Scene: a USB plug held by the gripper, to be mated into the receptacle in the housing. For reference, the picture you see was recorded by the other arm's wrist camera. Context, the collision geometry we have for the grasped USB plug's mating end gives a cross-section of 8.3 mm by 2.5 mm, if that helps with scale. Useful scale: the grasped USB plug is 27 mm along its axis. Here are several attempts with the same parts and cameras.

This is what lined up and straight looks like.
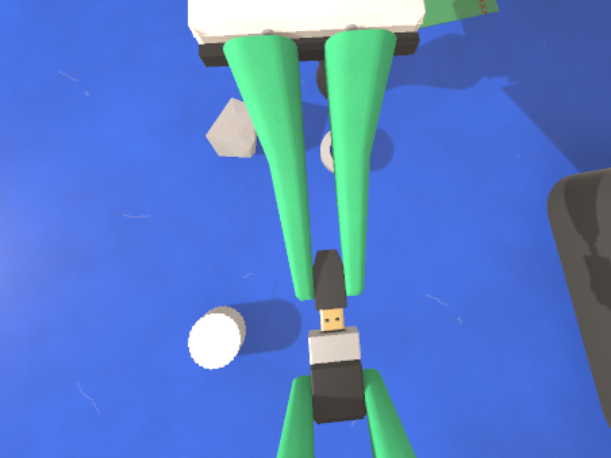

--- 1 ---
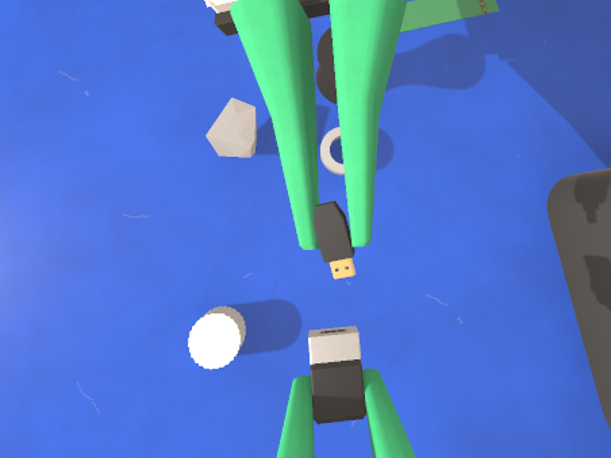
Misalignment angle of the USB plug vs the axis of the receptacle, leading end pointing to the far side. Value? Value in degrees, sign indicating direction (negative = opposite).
17
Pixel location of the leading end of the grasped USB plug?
[344, 276]
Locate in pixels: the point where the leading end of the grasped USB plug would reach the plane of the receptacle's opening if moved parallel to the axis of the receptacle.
[349, 331]

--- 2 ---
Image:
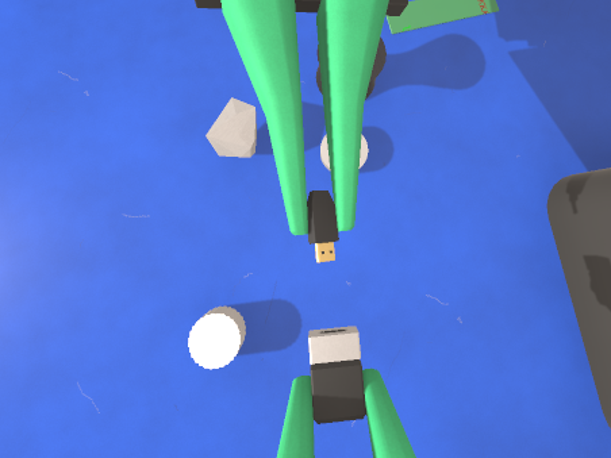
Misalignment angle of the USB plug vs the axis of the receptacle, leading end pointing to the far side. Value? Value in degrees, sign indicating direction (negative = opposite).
0
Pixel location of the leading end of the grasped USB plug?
[326, 261]
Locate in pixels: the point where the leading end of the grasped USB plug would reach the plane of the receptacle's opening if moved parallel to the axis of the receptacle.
[331, 328]

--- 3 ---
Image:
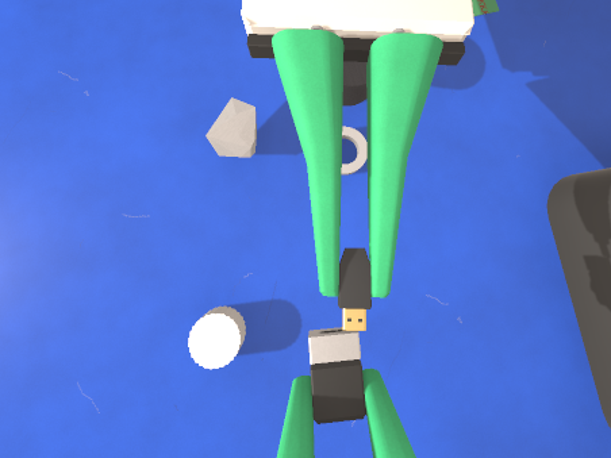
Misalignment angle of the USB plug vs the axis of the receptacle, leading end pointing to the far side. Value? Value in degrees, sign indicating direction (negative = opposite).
-3
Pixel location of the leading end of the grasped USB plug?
[354, 330]
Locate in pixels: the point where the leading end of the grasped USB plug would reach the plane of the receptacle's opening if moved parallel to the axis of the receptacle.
[354, 332]

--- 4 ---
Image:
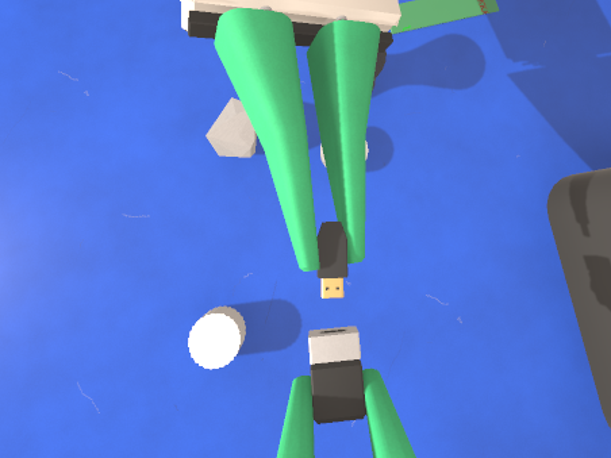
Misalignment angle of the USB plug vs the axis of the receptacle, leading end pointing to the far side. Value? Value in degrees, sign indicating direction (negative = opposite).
1
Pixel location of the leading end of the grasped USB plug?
[332, 297]
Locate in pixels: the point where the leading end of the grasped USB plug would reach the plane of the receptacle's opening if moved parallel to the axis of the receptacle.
[335, 330]

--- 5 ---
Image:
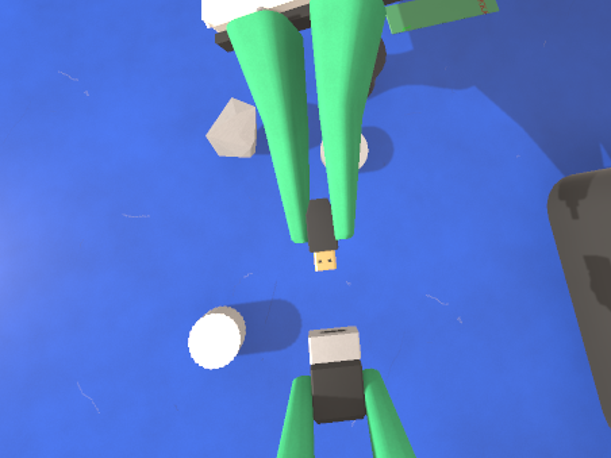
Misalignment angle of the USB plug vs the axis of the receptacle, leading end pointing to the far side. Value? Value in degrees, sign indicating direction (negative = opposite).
0
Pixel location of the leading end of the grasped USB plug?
[326, 270]
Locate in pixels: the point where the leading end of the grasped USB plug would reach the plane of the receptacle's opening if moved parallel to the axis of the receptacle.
[330, 328]

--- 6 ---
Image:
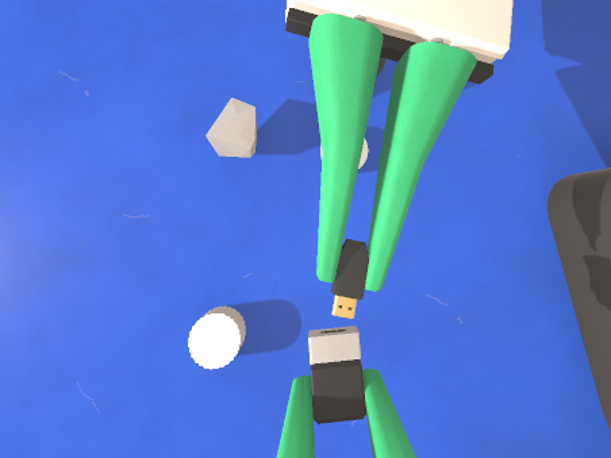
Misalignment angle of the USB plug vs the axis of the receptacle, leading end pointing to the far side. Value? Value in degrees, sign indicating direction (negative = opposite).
0
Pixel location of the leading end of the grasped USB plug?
[342, 316]
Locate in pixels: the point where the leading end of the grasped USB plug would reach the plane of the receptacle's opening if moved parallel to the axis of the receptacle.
[343, 329]
